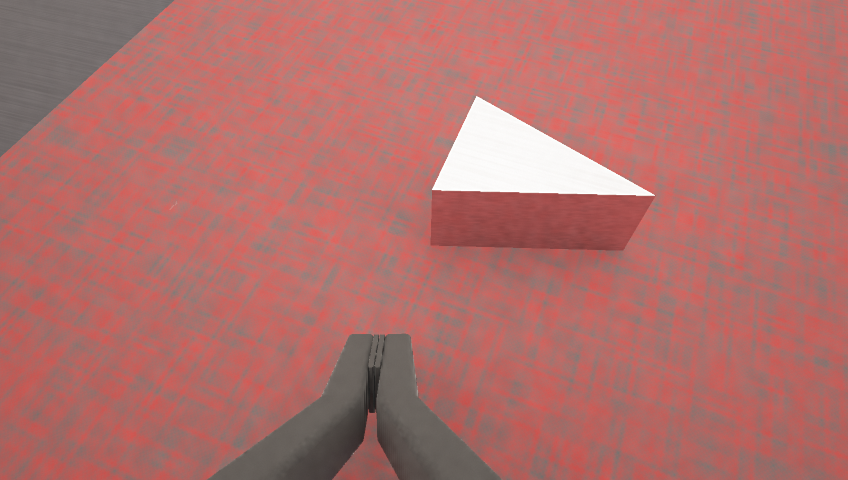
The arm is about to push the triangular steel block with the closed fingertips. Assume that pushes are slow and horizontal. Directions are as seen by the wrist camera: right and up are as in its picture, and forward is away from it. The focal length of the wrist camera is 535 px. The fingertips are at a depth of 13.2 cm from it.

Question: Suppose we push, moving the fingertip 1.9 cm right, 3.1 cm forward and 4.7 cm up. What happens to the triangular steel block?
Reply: It slides, and turns clockwise by about 35° (seen from above).

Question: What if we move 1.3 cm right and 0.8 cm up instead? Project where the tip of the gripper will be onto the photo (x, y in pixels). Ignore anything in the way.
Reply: (432, 322)

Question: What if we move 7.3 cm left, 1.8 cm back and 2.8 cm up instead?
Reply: (31, 244)

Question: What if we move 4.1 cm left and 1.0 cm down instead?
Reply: (214, 397)

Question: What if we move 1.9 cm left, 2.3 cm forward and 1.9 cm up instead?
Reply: (321, 272)

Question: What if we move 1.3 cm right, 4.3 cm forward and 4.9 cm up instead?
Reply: (429, 177)
